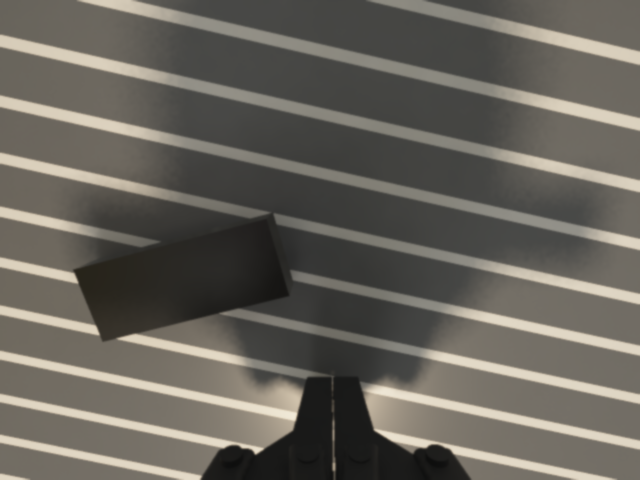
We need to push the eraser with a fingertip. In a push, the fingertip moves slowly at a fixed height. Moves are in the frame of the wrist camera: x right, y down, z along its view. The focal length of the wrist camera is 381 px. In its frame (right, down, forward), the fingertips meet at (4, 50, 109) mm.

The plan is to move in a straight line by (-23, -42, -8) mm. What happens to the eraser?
It slides, and turns counterclockwise by about 35° (seen from above).

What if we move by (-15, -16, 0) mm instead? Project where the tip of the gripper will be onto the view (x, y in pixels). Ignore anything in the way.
(280, 358)

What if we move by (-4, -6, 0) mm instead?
(318, 393)
